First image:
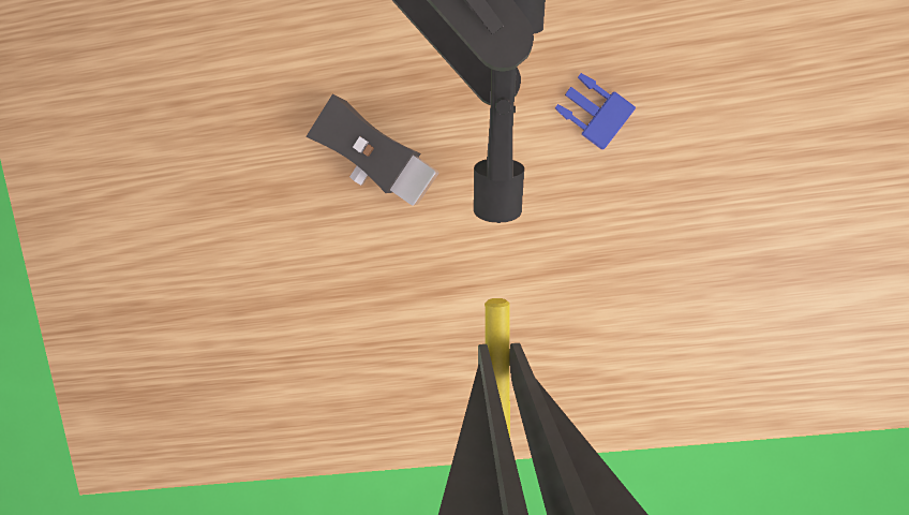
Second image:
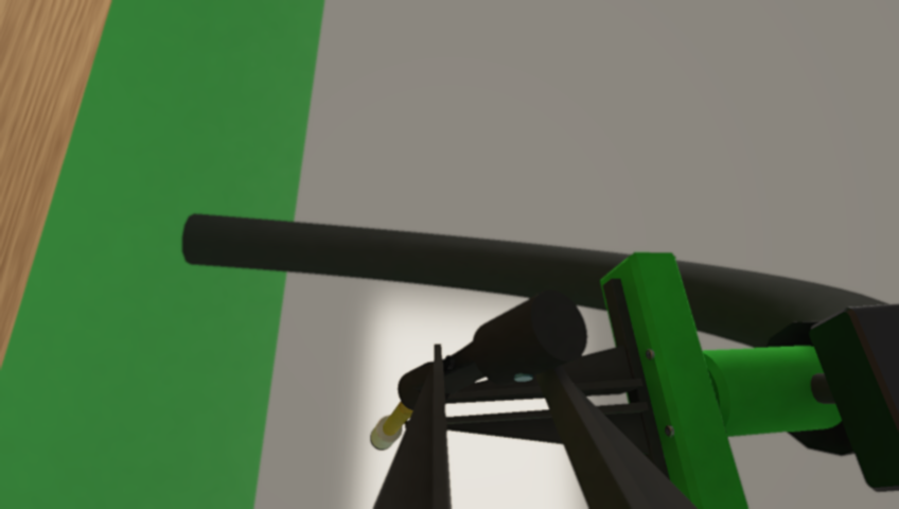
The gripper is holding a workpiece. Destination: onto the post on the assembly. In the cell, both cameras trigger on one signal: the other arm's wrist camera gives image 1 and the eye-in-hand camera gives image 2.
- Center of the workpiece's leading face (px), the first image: [497, 211]
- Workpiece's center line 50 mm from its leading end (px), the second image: [500, 351]
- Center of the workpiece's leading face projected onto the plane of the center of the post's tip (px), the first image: [498, 299]
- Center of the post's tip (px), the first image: [497, 300]
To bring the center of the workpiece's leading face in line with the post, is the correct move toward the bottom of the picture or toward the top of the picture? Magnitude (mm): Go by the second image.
Down, 0.3 mm
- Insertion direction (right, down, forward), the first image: [0.02, 0.97, 0.22]
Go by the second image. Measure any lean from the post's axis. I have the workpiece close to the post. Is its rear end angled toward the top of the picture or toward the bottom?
Top
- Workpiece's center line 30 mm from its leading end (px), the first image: [501, 107]
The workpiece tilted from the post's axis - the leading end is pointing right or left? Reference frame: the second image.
Left
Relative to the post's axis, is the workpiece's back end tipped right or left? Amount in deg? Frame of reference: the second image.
Right, 20 degrees
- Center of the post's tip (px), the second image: [408, 405]
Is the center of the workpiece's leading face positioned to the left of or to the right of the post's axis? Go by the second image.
Left
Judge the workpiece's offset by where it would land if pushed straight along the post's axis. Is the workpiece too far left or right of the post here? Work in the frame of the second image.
left
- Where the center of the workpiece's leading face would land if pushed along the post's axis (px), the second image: [404, 404]
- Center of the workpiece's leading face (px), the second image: [414, 390]
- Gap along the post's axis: 26.1 mm
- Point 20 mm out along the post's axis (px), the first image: [496, 233]
